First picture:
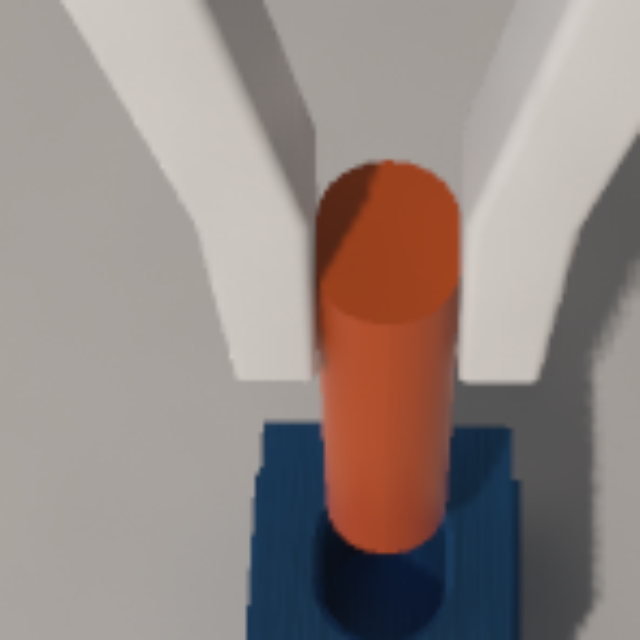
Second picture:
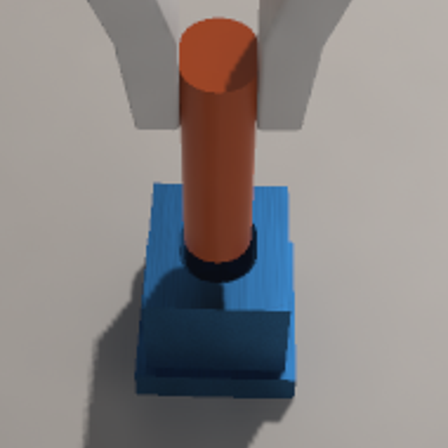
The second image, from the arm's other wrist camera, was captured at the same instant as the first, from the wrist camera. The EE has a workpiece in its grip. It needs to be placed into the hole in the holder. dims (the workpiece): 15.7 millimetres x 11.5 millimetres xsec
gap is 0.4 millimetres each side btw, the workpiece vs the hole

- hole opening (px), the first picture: (383, 560)
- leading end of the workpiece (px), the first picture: (386, 479)
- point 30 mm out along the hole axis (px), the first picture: (382, 435)
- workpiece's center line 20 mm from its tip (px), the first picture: (387, 373)
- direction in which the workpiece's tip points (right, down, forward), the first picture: [0.01, 0.55, 0.83]
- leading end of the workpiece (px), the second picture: (217, 225)
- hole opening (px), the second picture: (218, 244)
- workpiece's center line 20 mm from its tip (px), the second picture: (218, 148)
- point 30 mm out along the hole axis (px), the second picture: (220, 122)
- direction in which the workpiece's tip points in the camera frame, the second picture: [0.01, 0.71, 0.70]
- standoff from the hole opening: 10 mm
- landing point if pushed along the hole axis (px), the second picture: (217, 262)
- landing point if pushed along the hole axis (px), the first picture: (386, 519)

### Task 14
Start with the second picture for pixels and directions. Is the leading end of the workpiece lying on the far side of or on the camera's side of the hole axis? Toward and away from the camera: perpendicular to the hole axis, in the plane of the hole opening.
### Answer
camera's side

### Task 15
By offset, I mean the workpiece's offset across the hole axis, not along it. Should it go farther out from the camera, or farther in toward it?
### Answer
Farther out from the camera, 4 mm.

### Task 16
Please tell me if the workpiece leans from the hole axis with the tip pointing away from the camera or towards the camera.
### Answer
away

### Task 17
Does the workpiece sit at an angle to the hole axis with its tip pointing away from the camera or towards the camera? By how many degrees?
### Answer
4 deg away
